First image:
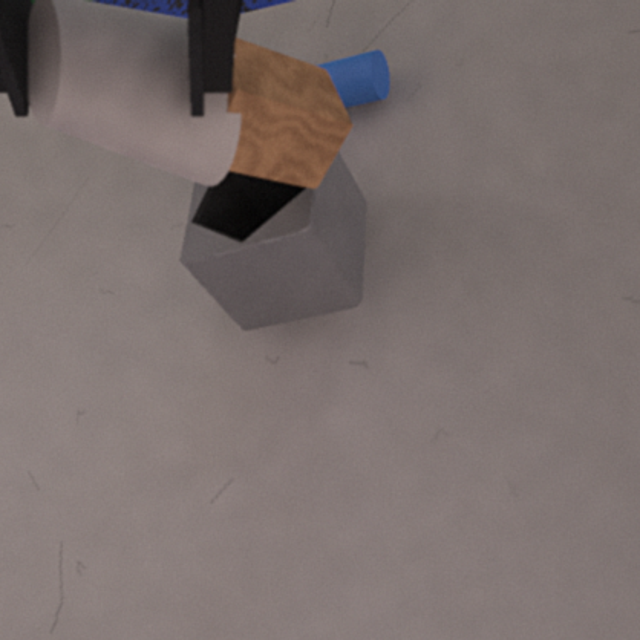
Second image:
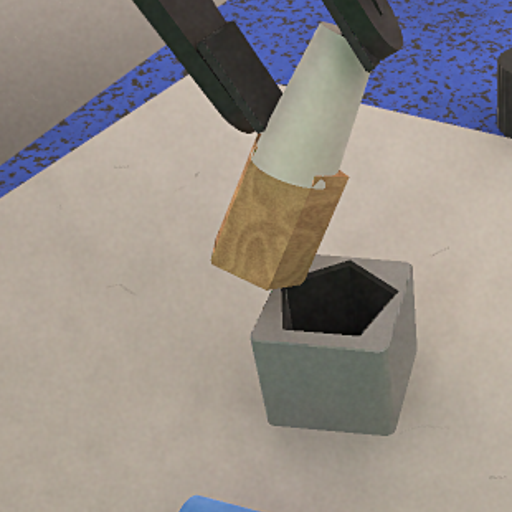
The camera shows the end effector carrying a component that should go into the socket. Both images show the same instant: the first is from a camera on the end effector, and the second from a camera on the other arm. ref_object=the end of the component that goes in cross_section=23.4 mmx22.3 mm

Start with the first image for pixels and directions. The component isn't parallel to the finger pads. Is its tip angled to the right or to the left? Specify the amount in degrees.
Right, 53°
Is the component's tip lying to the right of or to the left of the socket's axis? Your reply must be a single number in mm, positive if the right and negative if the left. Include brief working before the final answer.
Tip at (310, 133), socket at (249, 188)
Gap along the axis ≈ 8.3 mm
Pushed straight in, it lands at (326, 160)
Its miss has a component of 80.4 px to the right
Scale that way ≈ 4.69 px/mm
Offset = 80.4 / 4.69 = 17.1 mm
Answer: 17.1
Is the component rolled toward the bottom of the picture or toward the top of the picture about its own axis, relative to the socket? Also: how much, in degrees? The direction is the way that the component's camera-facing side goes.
Down, 4°
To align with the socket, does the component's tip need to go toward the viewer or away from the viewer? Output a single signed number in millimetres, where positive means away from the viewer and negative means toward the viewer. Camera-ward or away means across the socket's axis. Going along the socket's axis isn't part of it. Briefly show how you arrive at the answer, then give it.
The first image: tip at (310, 133), socket at (249, 188)
The second image: tip at (252, 268), socket at (334, 298)
Let g be the gap along the axis, d the offset away from the first image's camera, and s the offset to the right in the first image
s ≈ 17.2 mm
In the first image it looks 1.4 mm out along the axis: 0.79 g + 0.61 d - 0.04 s = 1.4
In the second image it looks 9.6 mm out along the axis: 0.77 g - 0.63 d - 0.09 s = 9.6
Solving: g = 8.4 mm, d = -7.4 mm
Answer: 7.4
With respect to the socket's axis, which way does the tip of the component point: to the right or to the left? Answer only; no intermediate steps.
Right
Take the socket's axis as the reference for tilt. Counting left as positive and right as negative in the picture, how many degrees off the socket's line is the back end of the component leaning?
31°
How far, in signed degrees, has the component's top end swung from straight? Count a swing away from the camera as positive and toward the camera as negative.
-12°
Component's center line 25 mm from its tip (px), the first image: (214, 106)
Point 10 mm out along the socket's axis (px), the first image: (227, 158)
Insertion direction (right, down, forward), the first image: [0.51, 0.47, 0.72]
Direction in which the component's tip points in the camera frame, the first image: [0.80, 0.00, 0.60]
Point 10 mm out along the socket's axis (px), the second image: (330, 266)
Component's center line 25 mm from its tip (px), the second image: (292, 174)
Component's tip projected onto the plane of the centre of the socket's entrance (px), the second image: (258, 295)
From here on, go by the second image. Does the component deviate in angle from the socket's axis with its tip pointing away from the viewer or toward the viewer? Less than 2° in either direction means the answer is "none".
Toward
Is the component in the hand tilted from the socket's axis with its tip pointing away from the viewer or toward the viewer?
Toward
